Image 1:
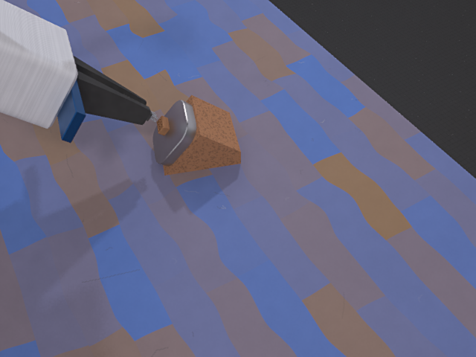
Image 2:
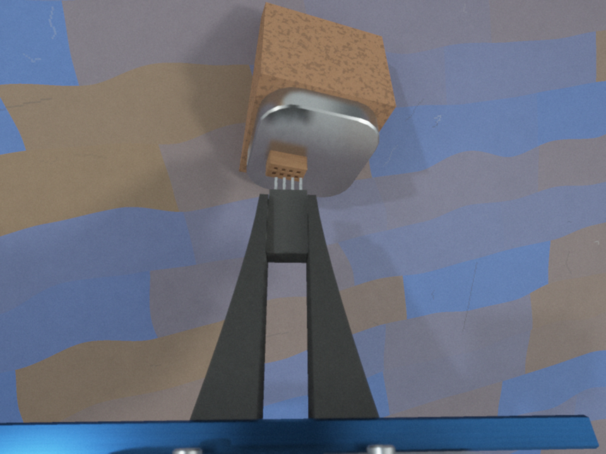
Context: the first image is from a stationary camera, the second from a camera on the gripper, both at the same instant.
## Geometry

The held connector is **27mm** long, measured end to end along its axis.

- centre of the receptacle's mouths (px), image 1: [159, 124]
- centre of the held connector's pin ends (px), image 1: [155, 117]
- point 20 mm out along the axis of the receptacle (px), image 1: [135, 114]
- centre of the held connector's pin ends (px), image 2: [288, 181]
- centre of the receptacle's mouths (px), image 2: [286, 173]
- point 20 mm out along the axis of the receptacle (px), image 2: [285, 225]
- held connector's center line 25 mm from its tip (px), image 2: [287, 250]
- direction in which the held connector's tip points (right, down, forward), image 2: [-0.01, -0.83, 0.55]
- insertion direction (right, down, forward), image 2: [-0.01, -0.87, 0.49]
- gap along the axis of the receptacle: 6.1 mm
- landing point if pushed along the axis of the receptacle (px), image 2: [288, 165]
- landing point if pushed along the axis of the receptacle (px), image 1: [162, 120]
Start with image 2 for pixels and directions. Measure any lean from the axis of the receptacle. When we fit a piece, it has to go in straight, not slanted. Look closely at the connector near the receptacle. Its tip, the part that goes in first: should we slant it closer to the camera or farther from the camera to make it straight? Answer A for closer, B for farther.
A
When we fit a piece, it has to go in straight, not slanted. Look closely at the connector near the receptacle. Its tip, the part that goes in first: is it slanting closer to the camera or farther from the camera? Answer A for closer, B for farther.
B
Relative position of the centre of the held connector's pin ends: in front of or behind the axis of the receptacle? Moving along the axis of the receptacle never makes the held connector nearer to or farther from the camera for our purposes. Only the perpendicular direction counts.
in front
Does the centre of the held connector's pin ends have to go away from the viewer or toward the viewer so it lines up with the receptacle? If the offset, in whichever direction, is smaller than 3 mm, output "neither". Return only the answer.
away
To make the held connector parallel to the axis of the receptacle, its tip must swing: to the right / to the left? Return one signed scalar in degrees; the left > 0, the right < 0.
0
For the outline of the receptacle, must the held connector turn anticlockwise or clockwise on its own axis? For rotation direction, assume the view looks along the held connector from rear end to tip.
clockwise
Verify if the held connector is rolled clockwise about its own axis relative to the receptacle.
no
